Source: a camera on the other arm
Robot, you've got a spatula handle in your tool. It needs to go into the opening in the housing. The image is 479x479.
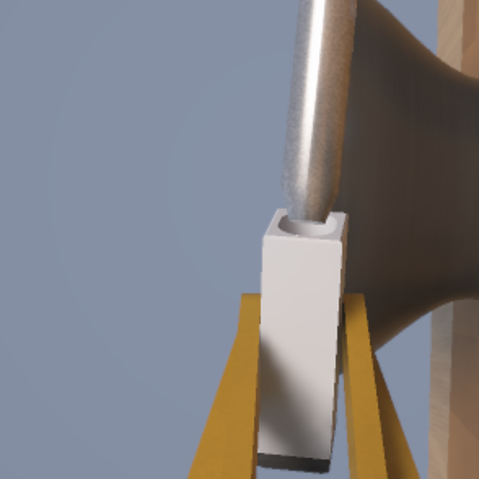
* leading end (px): (307,222)
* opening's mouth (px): (307,223)
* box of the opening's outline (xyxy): [278, 212, 337, 235]
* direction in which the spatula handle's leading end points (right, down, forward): [-0.10, 0.99, -0.11]
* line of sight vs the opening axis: 72°
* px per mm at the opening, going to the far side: 2.0
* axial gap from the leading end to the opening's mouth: 9 mm
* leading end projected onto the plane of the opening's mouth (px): (303,293)
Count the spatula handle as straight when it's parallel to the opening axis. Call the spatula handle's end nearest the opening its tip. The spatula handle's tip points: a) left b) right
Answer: a
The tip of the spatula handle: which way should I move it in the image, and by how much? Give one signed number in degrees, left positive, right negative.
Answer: -3°
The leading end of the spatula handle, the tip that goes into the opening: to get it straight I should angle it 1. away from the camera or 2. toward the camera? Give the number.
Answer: 1
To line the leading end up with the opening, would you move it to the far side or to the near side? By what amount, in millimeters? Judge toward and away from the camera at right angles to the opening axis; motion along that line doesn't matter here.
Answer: far side, 28 mm
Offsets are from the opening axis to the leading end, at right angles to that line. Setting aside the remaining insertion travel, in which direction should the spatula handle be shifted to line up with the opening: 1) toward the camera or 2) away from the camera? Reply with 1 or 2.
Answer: 2
